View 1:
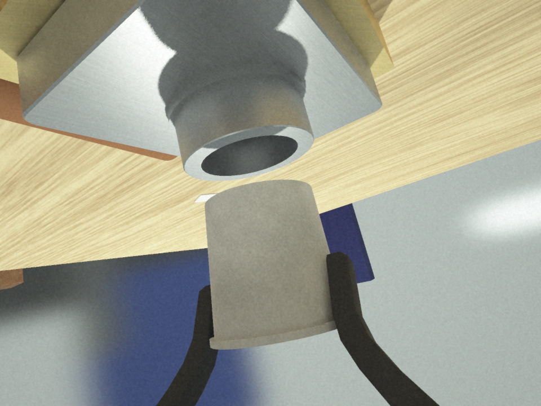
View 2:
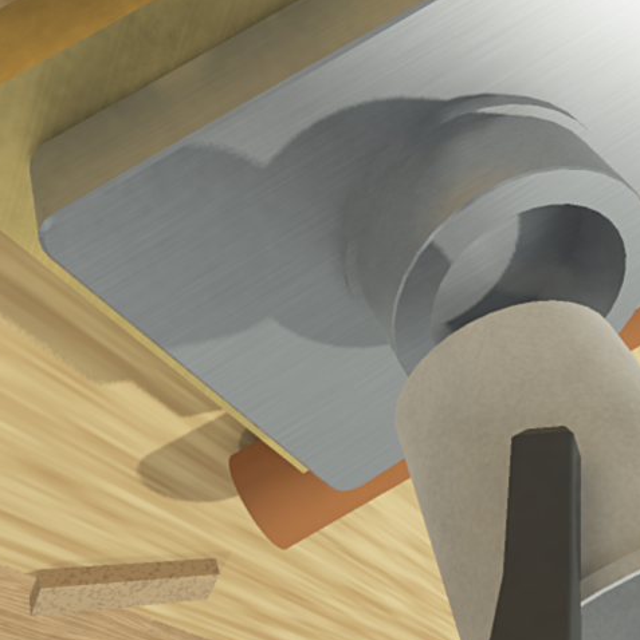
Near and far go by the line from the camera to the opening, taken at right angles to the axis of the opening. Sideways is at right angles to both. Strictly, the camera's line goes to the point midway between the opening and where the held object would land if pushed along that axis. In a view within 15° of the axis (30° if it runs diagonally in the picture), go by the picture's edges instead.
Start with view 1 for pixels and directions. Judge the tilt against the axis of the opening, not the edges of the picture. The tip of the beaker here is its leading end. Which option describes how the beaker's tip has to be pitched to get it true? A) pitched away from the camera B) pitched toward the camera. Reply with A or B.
B

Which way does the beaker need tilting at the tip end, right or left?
Left

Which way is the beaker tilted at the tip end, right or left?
Right

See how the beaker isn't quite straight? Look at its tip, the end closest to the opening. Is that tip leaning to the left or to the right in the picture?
Right

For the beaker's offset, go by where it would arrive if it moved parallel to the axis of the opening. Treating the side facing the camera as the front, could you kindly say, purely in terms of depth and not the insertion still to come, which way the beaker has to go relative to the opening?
Toward the back

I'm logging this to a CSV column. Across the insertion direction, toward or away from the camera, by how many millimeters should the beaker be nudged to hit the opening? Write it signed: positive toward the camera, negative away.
-14
